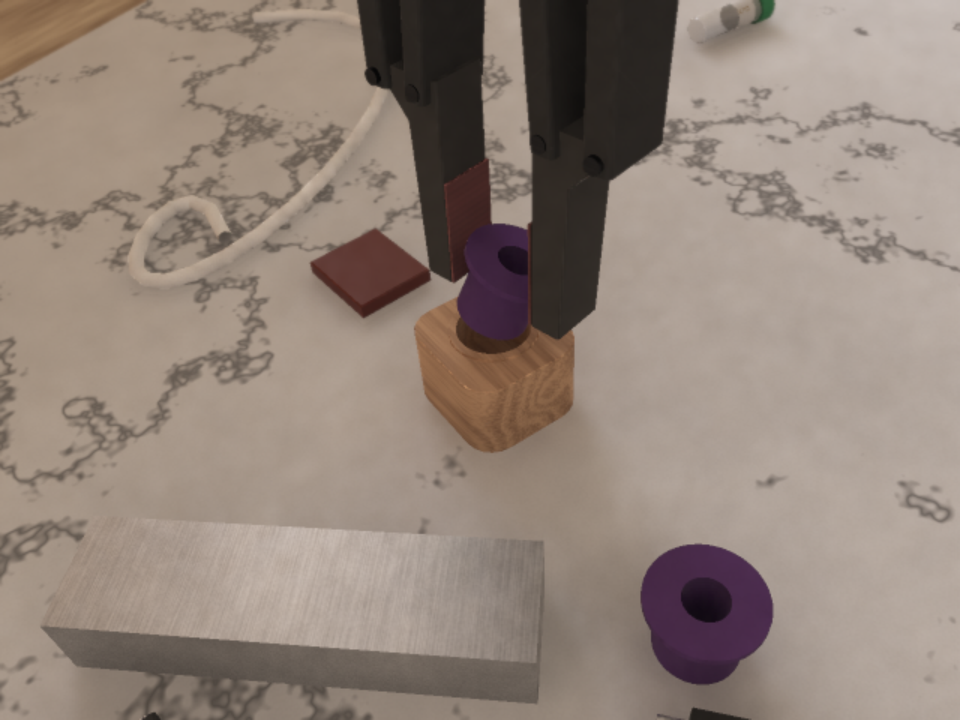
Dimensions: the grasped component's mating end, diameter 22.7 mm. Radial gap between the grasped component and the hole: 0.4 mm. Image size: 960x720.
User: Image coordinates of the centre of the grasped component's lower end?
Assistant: (492, 311)
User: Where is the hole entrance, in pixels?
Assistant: (493, 327)
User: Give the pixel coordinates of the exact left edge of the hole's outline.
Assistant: (455, 329)
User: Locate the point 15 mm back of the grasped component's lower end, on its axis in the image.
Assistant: (509, 276)
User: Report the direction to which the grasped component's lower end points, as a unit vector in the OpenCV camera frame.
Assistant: [-0.32, 0.63, 0.71]
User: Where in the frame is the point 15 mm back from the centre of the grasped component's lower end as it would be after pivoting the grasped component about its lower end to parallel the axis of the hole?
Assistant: (489, 273)
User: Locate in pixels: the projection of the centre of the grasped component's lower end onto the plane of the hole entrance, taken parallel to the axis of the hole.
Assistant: (493, 327)
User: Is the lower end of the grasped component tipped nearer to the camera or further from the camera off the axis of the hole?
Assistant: further
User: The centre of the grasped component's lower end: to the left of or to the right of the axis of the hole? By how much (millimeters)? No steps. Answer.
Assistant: 0.0 mm
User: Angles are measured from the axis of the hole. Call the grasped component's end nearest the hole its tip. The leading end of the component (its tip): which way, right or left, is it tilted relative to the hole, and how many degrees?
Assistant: Left, 22°
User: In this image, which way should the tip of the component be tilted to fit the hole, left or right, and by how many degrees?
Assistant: Right, 22 degrees
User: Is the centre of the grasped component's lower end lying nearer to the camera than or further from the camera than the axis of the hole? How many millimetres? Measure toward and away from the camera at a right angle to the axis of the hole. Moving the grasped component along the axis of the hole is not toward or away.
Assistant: 0.0 mm
